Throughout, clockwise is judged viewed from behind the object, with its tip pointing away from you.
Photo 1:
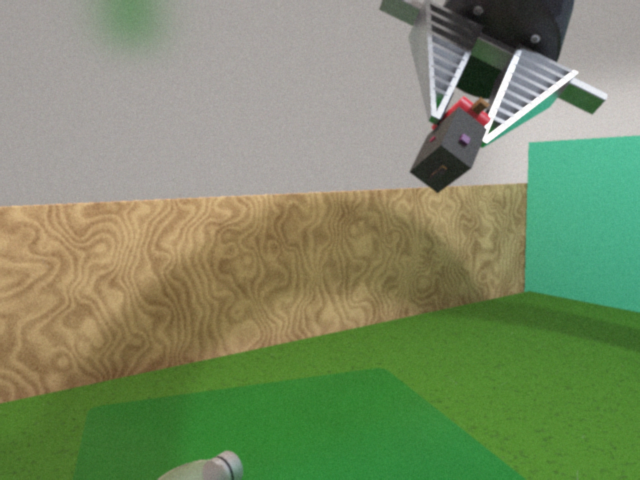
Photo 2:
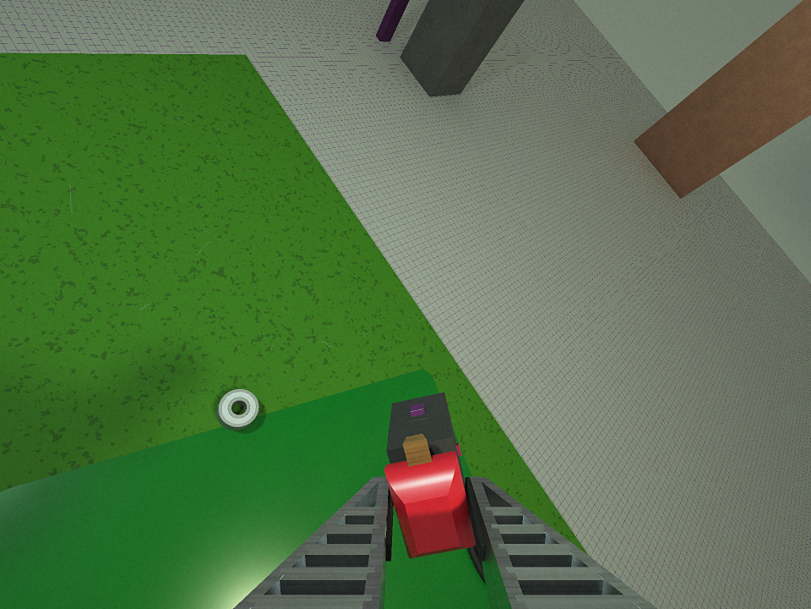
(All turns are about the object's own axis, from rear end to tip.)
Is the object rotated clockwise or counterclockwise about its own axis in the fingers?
Counterclockwise
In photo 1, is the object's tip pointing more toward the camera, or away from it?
Toward
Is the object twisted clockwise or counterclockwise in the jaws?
Counterclockwise
